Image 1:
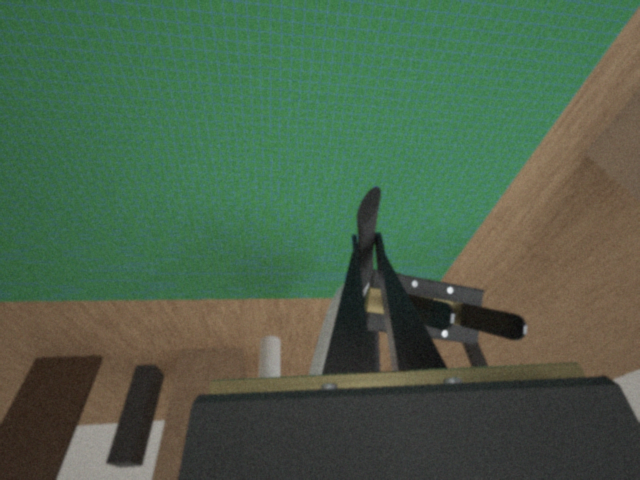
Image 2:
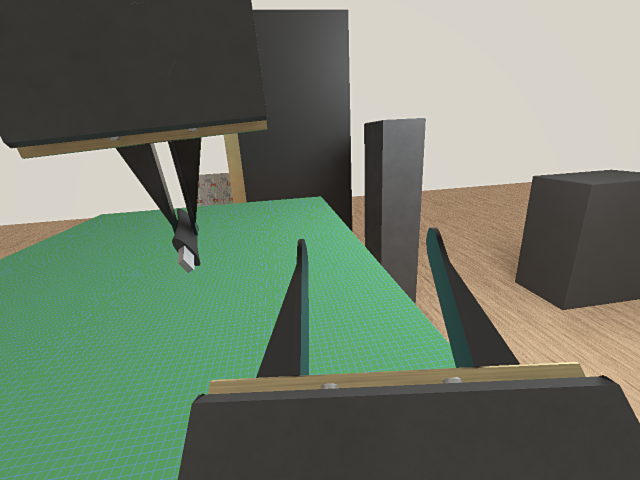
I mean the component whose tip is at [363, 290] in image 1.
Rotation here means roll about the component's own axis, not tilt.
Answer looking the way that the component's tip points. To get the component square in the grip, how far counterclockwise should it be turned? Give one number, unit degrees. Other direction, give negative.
25.4

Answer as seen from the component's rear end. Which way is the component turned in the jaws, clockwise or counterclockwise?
clockwise
